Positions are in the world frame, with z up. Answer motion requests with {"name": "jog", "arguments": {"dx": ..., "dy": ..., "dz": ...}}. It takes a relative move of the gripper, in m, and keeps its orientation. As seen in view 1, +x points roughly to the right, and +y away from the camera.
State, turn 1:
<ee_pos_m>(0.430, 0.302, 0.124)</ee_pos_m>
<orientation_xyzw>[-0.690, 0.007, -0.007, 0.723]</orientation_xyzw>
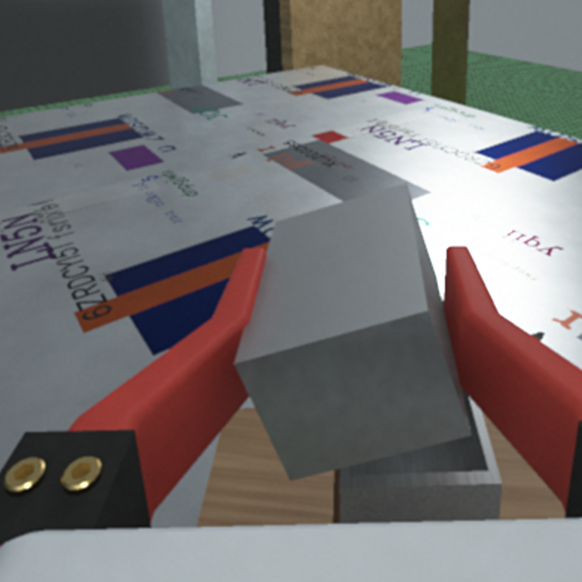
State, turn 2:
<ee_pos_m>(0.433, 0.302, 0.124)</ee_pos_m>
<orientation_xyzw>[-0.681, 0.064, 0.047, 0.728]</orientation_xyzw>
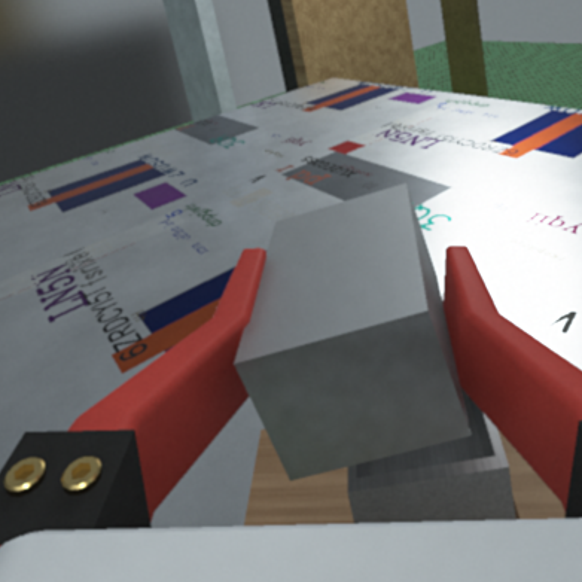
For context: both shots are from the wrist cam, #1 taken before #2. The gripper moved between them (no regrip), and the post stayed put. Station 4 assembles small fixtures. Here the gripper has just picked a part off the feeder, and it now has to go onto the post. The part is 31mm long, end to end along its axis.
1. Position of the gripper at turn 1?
(0.430, 0.302, 0.124)
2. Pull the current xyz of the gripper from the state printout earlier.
(0.433, 0.302, 0.124)
